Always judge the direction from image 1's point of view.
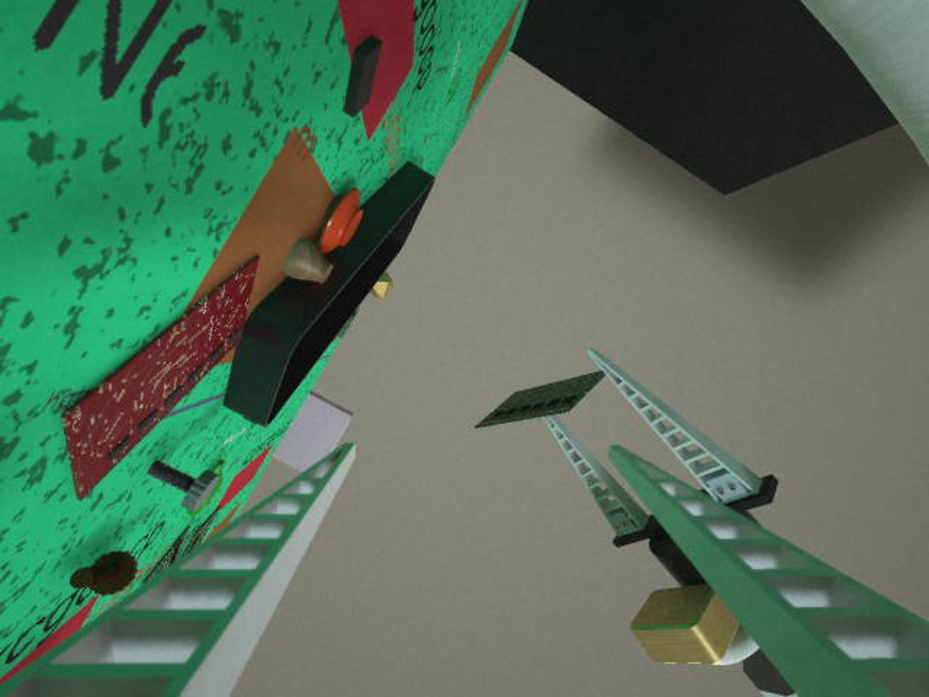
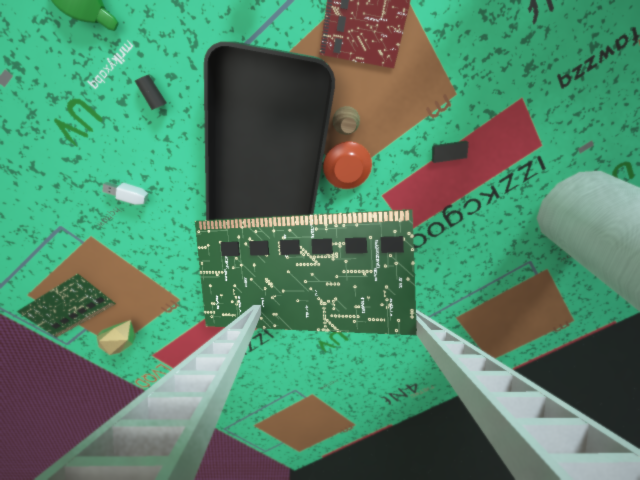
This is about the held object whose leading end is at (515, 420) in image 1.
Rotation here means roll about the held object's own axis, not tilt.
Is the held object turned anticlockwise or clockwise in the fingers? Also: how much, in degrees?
16° clockwise
